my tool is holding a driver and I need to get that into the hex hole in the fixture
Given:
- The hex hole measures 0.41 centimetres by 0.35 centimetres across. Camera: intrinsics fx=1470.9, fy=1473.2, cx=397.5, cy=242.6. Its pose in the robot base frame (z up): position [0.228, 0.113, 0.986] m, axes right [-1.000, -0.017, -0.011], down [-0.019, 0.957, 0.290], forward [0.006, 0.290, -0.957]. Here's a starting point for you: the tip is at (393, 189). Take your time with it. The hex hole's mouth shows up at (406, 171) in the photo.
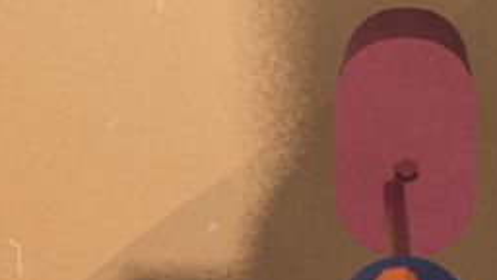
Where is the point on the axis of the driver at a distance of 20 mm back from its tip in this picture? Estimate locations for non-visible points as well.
(396, 225)

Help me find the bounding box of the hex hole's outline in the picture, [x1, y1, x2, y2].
[395, 158, 418, 183]

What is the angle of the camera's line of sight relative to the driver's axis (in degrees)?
14.5

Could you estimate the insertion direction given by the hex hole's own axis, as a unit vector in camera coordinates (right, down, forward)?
[0.01, -0.29, 0.96]

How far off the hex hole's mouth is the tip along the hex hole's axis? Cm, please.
Hard to tell from nearly end-on: roughly 0.00 to 0.90 cm. A side view would help.

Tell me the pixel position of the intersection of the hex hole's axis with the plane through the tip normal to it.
(406, 171)

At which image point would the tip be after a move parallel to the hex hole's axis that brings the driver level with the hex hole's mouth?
(393, 188)

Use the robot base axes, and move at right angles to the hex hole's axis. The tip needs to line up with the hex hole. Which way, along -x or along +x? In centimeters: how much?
0.20 cm -x

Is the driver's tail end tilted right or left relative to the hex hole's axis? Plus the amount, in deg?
1.9° right

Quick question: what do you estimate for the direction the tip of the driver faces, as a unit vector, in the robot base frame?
[0.03, 0.01, -1.00]

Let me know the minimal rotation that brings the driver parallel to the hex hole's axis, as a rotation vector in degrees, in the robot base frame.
[0, 2, 0]

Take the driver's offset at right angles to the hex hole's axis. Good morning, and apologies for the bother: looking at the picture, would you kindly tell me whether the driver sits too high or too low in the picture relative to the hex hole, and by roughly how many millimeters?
Too low, by 2.7 mm

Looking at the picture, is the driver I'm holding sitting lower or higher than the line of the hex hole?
lower
